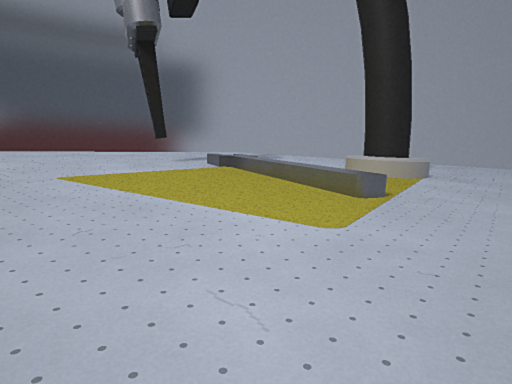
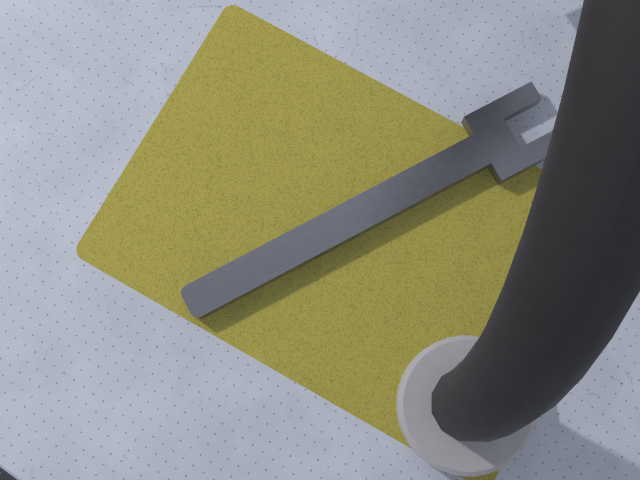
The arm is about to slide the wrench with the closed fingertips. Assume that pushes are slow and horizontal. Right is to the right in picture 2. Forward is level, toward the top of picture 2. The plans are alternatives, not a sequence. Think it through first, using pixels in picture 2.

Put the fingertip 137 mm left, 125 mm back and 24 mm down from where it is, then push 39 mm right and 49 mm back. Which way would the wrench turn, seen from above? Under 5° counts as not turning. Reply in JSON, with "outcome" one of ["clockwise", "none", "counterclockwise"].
Center of mass: (387, 200)
Path: (340, 167) to (398, 237)
Looking along the push, its line passes 11 mm right of the center of mass.
Pushing on the right turns it counterclockwise.
Answer: {"outcome": "counterclockwise"}

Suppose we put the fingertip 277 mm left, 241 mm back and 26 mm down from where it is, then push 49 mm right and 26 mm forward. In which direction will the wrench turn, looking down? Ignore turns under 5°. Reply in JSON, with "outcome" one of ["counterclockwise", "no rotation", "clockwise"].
Center of mass: (387, 200)
Path: (131, 337) to (205, 298)
Looking along the push, its line passes 1 mm right of the center of mass.
That leaves almost no lever to turn it.
Answer: {"outcome": "no rotation"}

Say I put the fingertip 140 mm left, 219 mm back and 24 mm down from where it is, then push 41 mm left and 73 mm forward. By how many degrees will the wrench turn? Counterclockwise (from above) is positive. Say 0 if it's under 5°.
Center of mass: (387, 200)
Path: (337, 303) to (276, 197)
Looking along the push, its line passes 65 mm left of the center of mass.
Pushing on the left turns it clockwise.
Answer: -22

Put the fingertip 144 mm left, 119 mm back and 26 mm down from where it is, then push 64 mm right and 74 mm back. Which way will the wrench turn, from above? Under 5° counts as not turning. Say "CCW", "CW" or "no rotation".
Center of mass: (387, 200)
Path: (330, 159) to (425, 265)
Looking along the push, its line passes 11 mm right of the center of mass.
Pushing on the right turns it counterclockwise.
Answer: CCW

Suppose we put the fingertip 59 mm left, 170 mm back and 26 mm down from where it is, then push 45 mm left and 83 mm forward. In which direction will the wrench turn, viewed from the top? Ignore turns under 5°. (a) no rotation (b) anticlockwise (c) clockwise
Center of mass: (387, 200)
Path: (455, 232) to (388, 115)
Looking along the push, its line passes 30 mm right of the center of mass.
Pushing on the right turns it counterclockwise.
Answer: b
